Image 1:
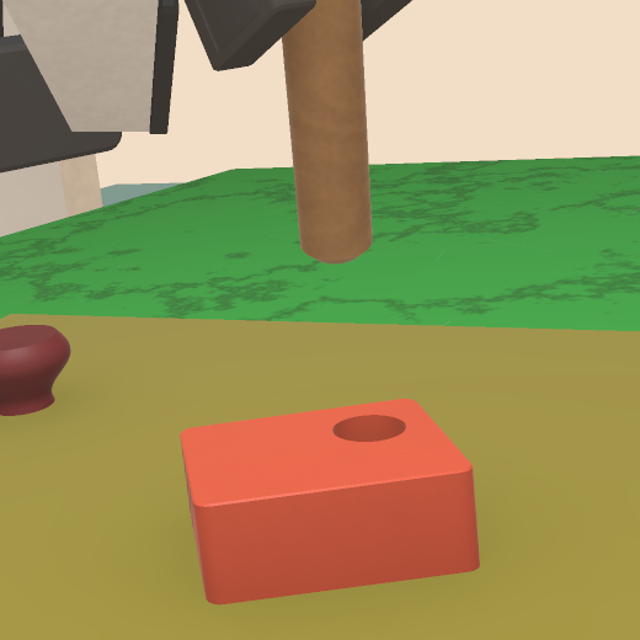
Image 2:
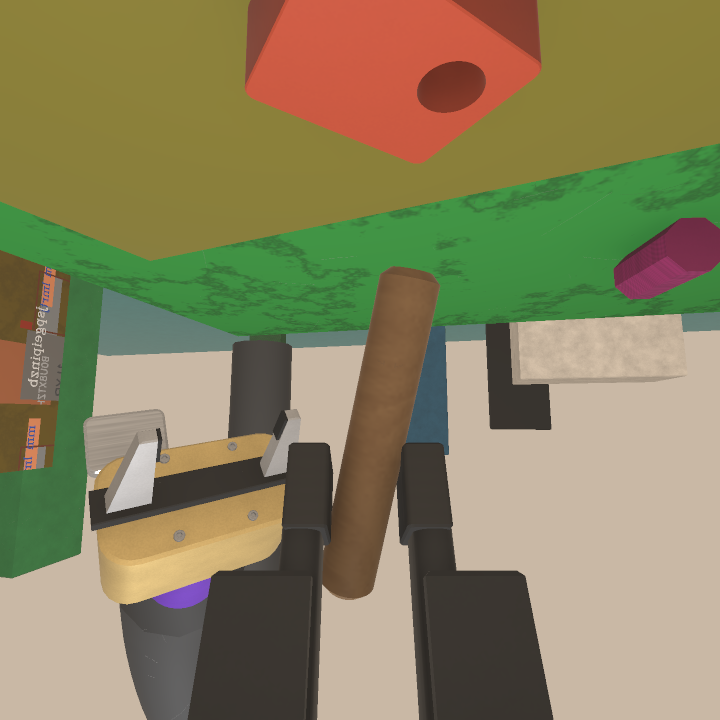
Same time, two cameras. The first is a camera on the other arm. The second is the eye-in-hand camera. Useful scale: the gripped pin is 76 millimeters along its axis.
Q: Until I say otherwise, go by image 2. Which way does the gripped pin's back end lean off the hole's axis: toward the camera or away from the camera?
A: away
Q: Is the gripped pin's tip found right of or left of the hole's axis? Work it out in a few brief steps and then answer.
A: Tip at (411, 271), hole at (450, 89)
Gap along the axis ≈ 40.1 mm
Pushed straight in, it lands at (408, 105)
Its miss has a component of 42.8 px left
Scale that way ≈ 4.51 px/mm
Offset = 42.8 / 4.51 = 9.5 mm
So: left
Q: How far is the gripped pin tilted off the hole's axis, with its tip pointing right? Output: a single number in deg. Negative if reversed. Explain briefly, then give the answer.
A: Tip at (411, 271)
50 mm back along its center line: (366, 484)
If it were straight, that would be at (416, 507)
The difference has a component of 54.8 px left
At about 4.57 px/mm, that's 54.8 / 4.57 = 12.0 mm
Its back end leans asin(12.0 / 50) = 14° that way, so its tip points right
So: +14
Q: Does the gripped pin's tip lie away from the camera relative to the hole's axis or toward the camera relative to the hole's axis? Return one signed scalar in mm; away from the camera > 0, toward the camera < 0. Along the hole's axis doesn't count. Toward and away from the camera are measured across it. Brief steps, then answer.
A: Image 2: tip at (411, 271), hole at (450, 89)
Image 1: tip at (336, 251), hole at (369, 428)
Let g be the gap along the axis, d the offset away from image 2's camera, and s the offset to the right in image 2
s ≈ -9.5 mm
In image 2 it looks 32.7 mm out along the axis: 0.77 g + 0.63 d + 0.03 s = 32.7
In image 1 it looks 33.8 mm out along the axis: 0.93 g - 0.21 d + 0.3 s = 33.8
Solving: g = 40.2 mm, d = 3.3 mm
So: +3.3
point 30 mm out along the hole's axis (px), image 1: (355, 288)
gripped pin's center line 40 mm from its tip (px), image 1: (322, 51)
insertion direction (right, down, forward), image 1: [0.14, 0.97, 0.21]
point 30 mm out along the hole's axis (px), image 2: (455, 217)
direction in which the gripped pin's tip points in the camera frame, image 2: [0.20, -0.97, -0.11]
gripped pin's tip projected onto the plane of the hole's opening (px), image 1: (356, 446)
